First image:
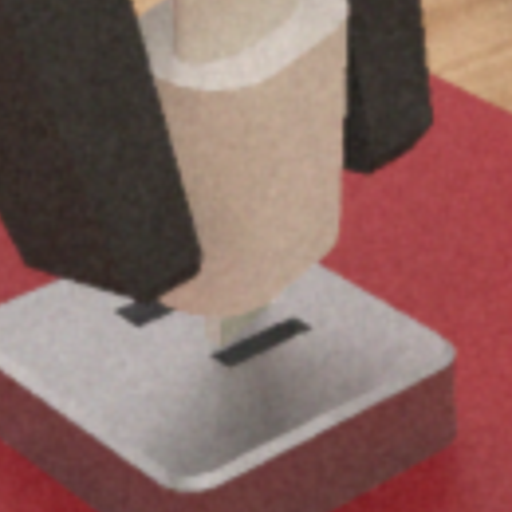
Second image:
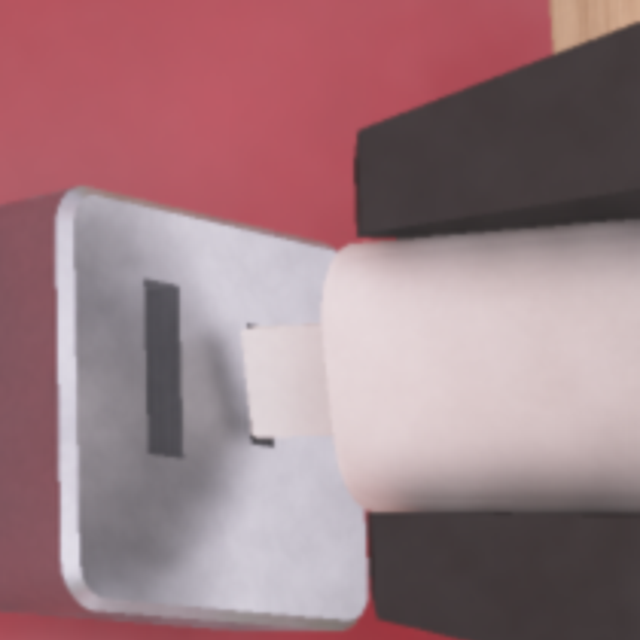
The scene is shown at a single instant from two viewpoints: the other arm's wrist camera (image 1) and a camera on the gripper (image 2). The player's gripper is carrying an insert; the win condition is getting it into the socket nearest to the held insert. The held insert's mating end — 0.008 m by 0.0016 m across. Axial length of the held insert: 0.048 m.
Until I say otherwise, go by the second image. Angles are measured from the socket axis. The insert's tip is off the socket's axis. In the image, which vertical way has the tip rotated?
Up
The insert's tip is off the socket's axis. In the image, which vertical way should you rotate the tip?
Down
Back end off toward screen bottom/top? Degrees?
Toward screen bottom, 5°
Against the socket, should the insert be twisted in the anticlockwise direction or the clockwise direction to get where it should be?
clockwise
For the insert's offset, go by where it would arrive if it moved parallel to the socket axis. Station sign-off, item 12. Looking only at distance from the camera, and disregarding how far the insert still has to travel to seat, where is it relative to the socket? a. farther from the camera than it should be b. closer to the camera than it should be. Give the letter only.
b
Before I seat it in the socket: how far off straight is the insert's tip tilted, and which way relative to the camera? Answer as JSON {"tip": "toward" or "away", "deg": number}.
{"tip": "toward", "deg": 10}
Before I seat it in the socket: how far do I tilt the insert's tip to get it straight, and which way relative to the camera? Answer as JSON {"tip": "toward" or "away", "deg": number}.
{"tip": "away", "deg": 10}
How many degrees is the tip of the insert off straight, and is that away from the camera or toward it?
10°, toward the camera
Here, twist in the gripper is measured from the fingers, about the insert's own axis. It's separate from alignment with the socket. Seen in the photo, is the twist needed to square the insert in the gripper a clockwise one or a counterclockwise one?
It's a clockwise twist.
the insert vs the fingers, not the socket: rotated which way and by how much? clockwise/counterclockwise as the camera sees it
counterclockwise, 9°
